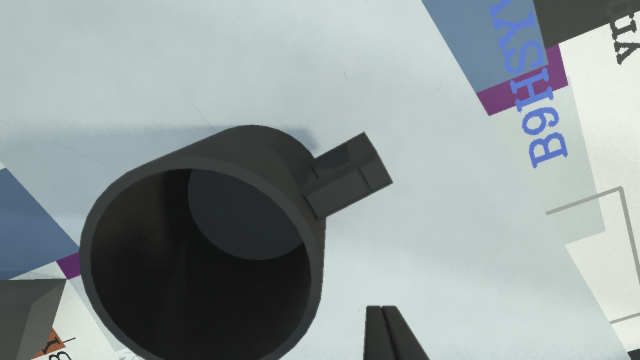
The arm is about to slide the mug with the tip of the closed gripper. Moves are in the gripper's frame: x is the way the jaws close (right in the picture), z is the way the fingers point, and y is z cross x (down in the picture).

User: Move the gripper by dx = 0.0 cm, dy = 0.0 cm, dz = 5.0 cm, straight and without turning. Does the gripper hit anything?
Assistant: No

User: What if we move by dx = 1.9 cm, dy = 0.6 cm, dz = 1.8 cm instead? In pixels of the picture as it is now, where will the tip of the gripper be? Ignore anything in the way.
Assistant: (424, 297)

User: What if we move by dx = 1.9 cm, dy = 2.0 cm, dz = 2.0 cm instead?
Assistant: (420, 327)

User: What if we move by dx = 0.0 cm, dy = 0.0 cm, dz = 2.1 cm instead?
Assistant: (373, 278)
